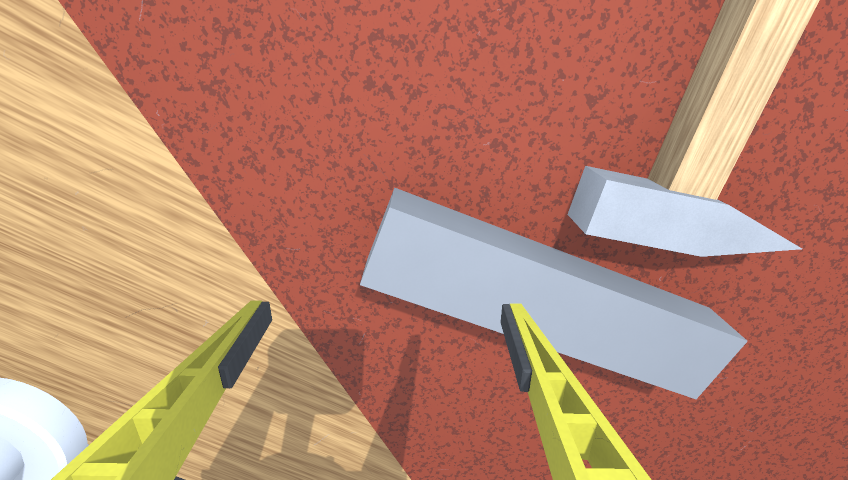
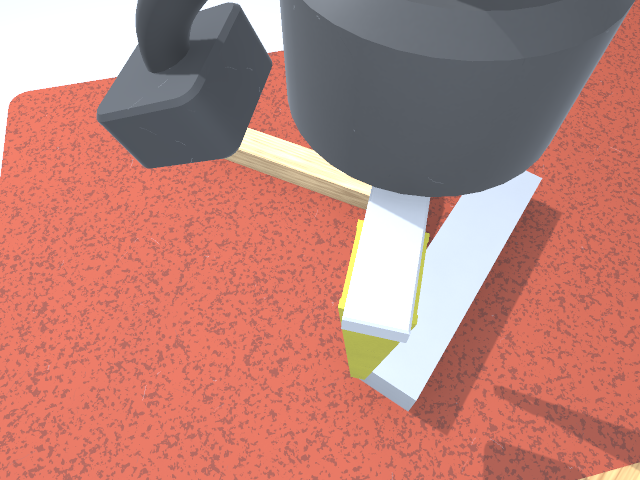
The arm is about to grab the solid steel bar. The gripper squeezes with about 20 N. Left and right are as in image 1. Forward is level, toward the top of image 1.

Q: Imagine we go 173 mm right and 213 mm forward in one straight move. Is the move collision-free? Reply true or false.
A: true
